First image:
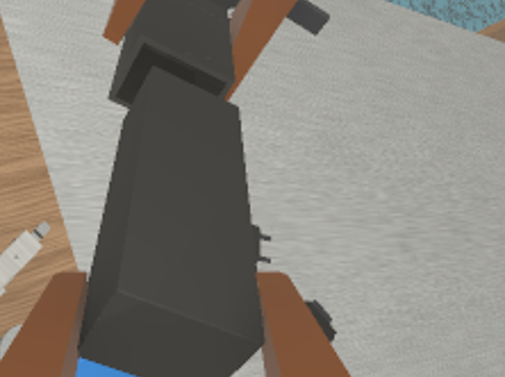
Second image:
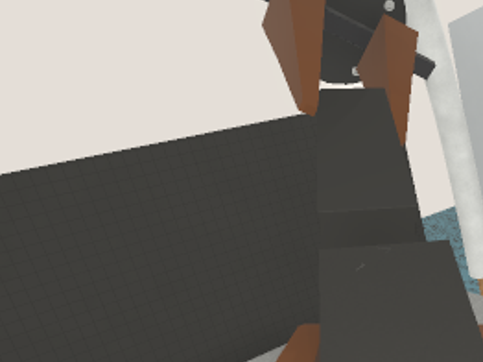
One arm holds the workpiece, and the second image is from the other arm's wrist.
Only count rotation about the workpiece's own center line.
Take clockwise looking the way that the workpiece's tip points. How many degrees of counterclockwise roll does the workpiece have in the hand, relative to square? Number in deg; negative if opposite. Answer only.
-27
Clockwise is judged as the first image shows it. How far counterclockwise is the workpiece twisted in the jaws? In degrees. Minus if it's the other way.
-27
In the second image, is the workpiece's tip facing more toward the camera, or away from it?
toward
